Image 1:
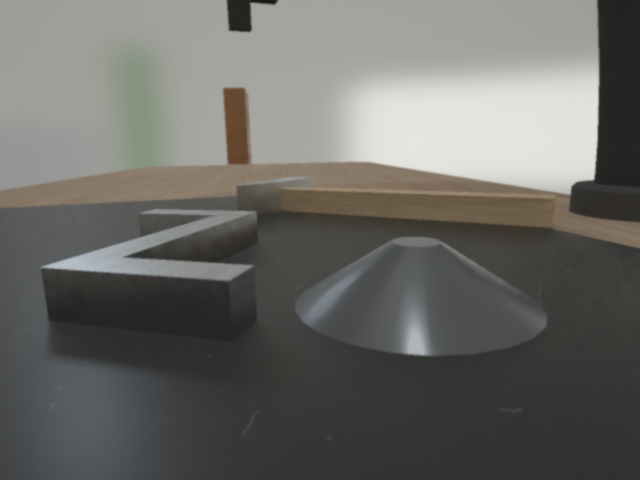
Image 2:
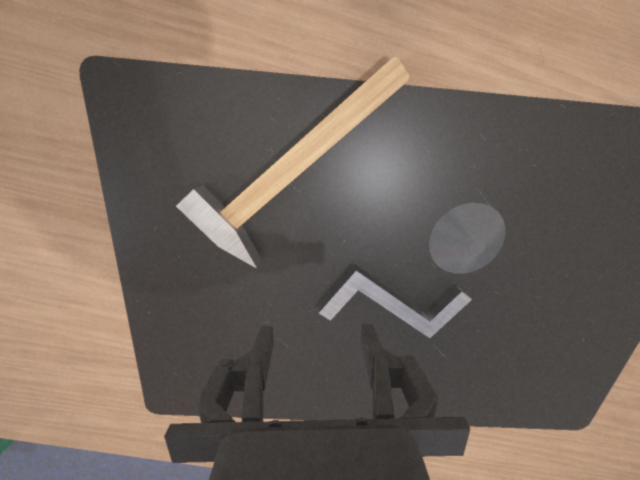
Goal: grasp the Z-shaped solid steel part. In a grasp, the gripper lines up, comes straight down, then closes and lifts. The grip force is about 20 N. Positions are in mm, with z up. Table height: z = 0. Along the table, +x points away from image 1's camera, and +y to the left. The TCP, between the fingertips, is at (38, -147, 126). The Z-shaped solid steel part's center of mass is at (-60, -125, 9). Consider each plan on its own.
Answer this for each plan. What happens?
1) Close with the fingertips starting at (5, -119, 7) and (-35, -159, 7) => A finger hits the Z-shaped solid steel part on the way in.
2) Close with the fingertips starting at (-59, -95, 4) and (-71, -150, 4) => It's held firmly, and lifts cleanly.
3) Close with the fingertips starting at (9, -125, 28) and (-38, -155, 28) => The fingers miss it, and close on air.
